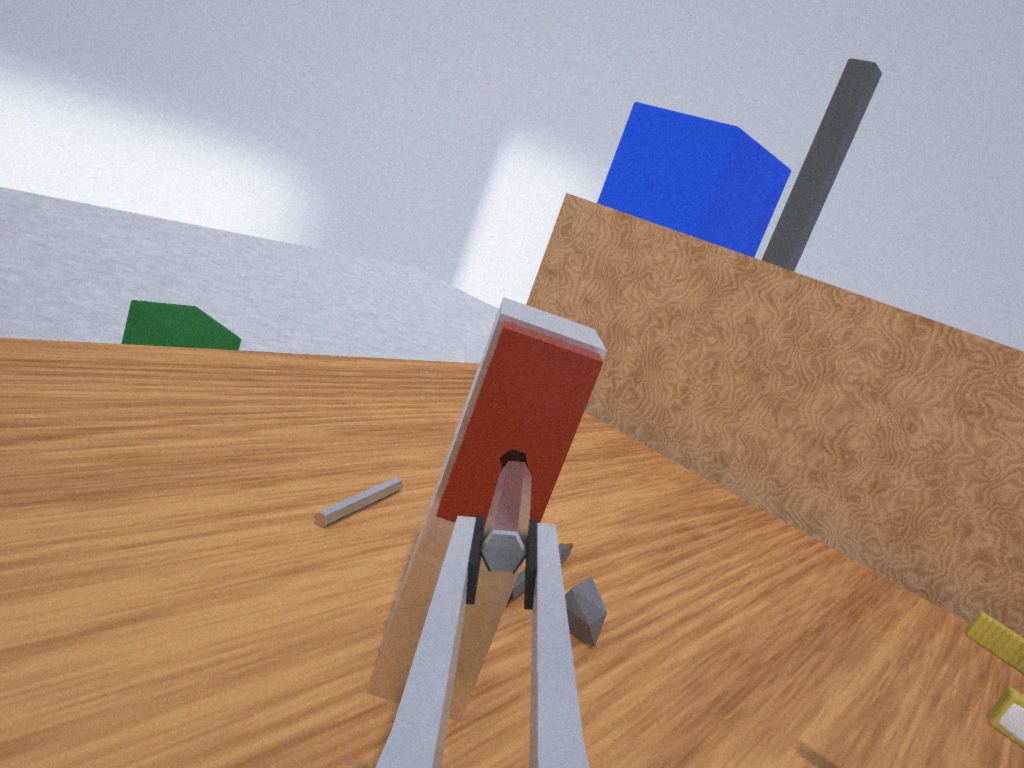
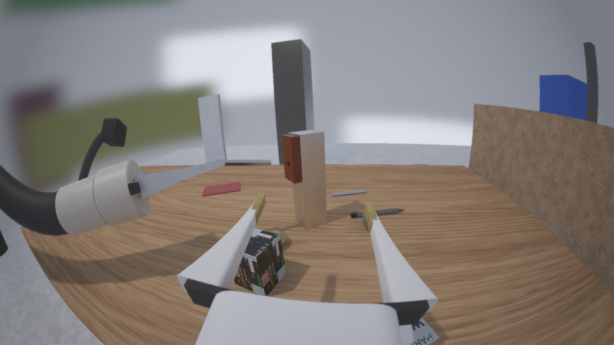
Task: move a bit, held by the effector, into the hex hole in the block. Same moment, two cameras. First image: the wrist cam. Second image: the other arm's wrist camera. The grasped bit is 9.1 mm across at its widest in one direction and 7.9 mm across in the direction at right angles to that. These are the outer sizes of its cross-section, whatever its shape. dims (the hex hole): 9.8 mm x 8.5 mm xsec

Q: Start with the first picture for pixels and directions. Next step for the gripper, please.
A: Tilt the bit's rear end 11° further from the camera, pivoting on its tip. Twist it 15° clockwise, as seen from its rear end. Shift the bit 0.6 mm to the left and 6.3 mm further from the camera. Then push it straight in.
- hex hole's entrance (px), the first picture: (513, 462)
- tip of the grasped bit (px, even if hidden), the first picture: (515, 474)
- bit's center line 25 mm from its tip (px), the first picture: (512, 493)
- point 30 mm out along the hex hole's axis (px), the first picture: (513, 500)
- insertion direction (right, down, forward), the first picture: [0.01, -0.24, 0.97]
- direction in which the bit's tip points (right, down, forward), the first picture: [0.04, -0.06, 1.00]
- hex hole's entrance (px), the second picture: (288, 163)
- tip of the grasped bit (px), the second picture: (270, 162)
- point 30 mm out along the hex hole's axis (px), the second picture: (268, 167)
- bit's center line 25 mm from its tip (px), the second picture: (252, 162)
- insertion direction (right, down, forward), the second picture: [0.88, -0.19, 0.44]
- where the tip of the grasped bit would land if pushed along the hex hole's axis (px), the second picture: (287, 159)
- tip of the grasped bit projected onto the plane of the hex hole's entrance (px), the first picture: (516, 444)
